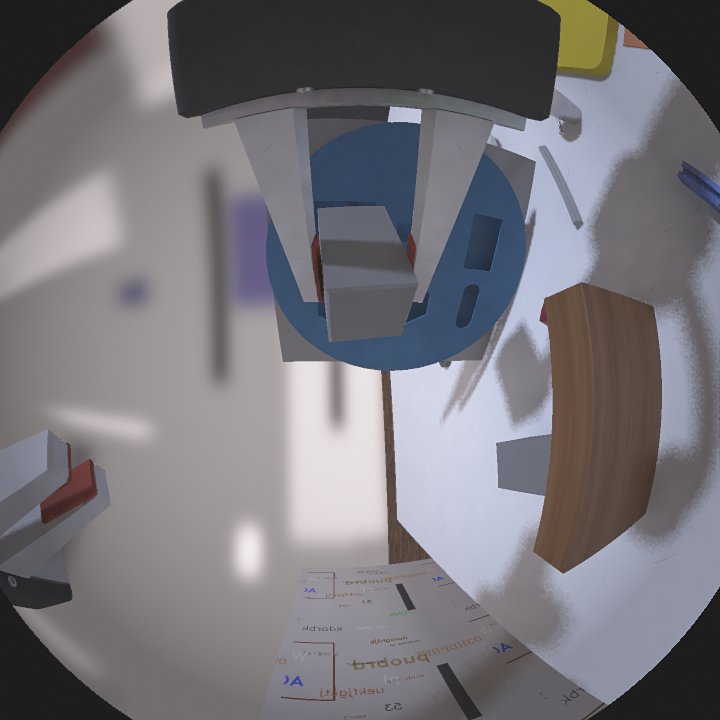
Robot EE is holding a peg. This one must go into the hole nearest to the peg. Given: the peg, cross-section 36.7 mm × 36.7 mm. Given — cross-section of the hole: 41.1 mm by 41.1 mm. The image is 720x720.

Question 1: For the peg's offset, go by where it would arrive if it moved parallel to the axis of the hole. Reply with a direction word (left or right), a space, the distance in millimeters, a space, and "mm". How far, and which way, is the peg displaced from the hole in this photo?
right 2.8 mm

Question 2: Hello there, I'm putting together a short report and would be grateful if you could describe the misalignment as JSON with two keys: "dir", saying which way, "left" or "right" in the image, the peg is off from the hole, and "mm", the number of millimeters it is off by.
{"dir": "right", "mm": 2.8}

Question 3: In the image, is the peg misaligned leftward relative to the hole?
No

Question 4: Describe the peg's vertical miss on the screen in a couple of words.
Too far up

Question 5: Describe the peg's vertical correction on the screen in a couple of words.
Move it down

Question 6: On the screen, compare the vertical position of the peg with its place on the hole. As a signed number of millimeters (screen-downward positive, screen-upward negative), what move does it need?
+3.6 mm

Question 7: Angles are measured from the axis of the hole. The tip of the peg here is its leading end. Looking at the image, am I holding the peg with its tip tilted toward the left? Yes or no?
Yes

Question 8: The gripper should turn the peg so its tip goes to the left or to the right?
So the tip goes to the right.

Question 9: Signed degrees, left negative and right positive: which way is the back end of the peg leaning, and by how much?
+5.2°

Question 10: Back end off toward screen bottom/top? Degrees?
Toward screen bottom, 22.7°

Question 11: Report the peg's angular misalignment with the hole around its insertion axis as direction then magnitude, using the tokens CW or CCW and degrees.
CCW 2.3
